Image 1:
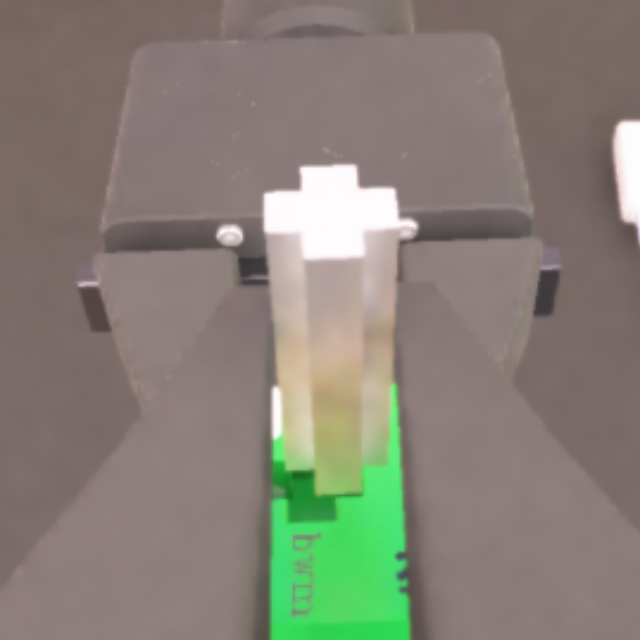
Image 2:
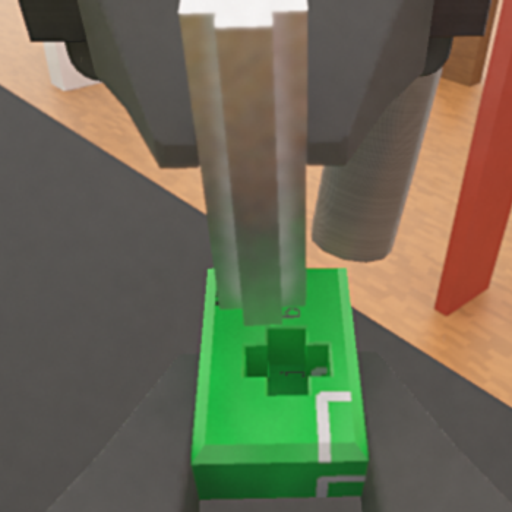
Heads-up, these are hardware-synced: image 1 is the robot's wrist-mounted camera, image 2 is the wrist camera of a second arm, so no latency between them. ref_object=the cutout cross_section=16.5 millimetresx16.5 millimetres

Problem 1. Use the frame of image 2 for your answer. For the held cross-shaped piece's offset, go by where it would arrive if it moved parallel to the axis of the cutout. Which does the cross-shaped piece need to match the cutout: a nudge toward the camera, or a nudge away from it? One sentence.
It needs a nudge toward the camera.
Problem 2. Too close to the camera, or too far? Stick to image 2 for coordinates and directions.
Too far.
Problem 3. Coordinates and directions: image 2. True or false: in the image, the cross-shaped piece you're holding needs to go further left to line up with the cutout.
False
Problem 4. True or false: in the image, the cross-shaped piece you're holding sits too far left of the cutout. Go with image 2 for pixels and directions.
True
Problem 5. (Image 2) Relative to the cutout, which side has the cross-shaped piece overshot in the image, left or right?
Left
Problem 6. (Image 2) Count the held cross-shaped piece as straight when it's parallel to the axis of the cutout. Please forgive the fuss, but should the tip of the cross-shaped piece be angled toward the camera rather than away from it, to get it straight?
No
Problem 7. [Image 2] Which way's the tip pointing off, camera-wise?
Toward the camera.
